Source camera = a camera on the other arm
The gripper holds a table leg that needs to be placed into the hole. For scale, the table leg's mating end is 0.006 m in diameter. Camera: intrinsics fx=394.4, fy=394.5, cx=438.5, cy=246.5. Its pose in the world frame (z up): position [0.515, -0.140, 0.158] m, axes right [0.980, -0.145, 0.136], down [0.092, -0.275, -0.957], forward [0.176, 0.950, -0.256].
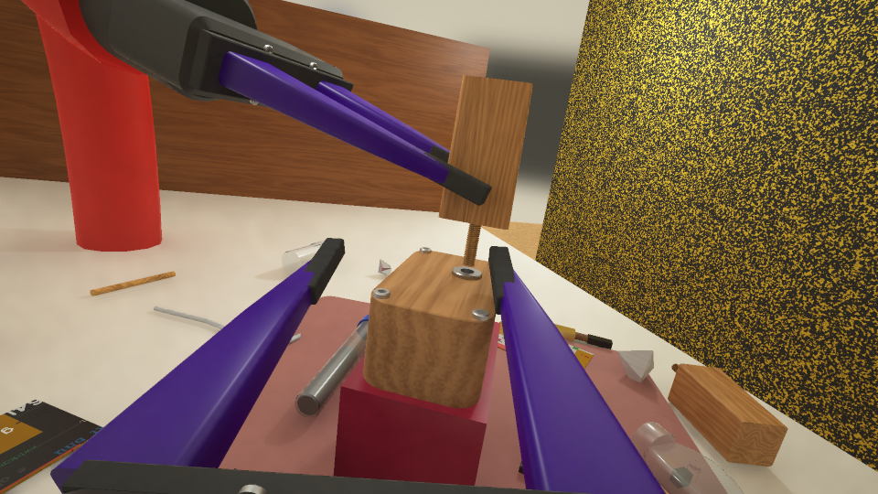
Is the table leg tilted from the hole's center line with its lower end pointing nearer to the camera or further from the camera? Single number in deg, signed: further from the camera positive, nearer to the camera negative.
0.1
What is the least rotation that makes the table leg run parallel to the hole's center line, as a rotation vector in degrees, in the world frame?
[0, 0, 0]
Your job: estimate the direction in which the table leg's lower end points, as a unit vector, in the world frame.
[-0.01, 0.00, -1.00]
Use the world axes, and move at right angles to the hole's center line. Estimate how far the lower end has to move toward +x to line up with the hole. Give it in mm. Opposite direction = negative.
0
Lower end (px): (468, 264)
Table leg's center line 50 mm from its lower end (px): (486, 158)
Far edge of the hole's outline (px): (467, 268)
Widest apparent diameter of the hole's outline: 14 px
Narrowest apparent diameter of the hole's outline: 4 px
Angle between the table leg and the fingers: 72.6°
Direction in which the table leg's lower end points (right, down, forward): [-0.14, 0.96, 0.26]
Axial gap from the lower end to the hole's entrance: 3 mm
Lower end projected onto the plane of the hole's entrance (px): (467, 270)
